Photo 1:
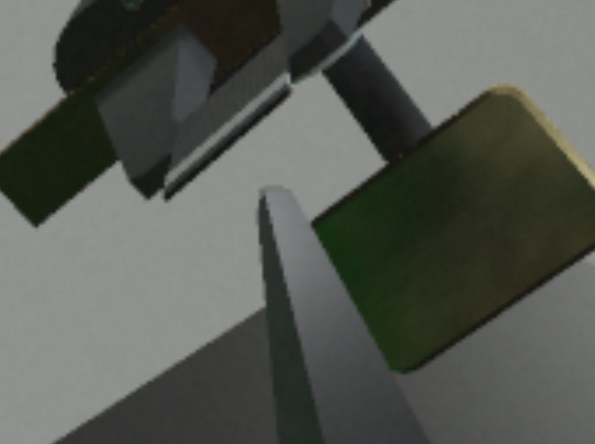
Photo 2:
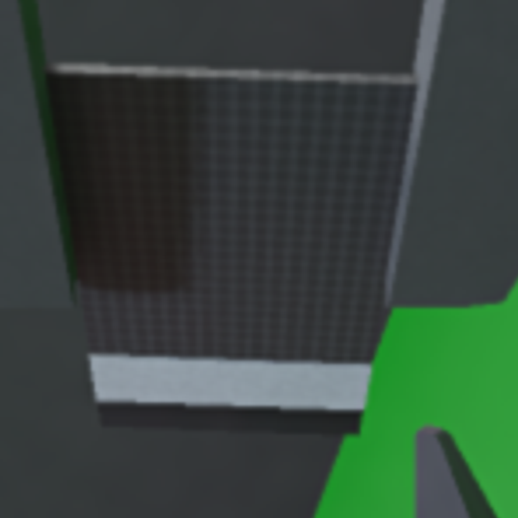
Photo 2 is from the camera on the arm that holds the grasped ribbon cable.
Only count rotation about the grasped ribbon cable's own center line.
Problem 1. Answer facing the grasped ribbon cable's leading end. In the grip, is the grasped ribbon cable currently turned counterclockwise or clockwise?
Counterclockwise
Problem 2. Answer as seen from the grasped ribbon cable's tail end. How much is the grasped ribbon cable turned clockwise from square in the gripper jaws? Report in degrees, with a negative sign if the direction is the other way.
2.3
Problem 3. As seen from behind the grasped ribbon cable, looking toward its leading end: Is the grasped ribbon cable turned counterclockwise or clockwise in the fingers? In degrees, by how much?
2.3 degrees clockwise
